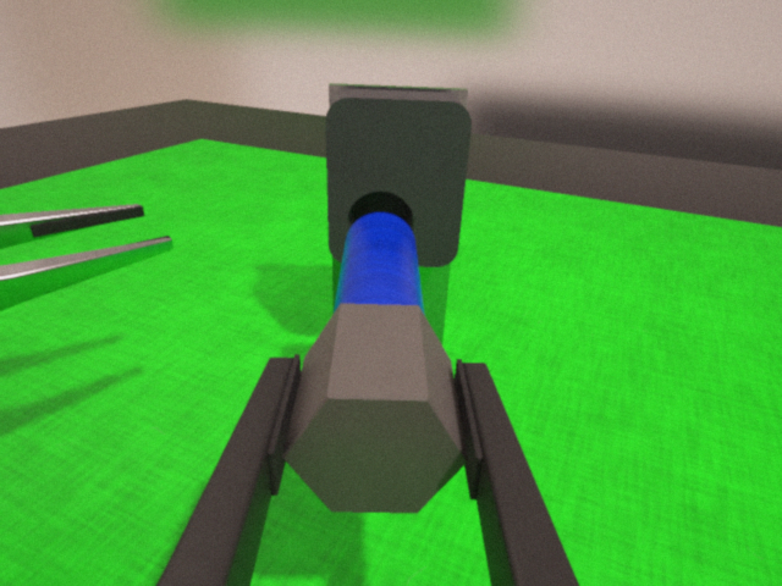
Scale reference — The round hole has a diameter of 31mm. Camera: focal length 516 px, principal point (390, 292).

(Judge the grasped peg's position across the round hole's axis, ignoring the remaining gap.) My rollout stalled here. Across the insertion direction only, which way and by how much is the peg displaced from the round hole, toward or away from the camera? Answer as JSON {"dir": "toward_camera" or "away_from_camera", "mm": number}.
{"dir": "toward_camera", "mm": 2.1}
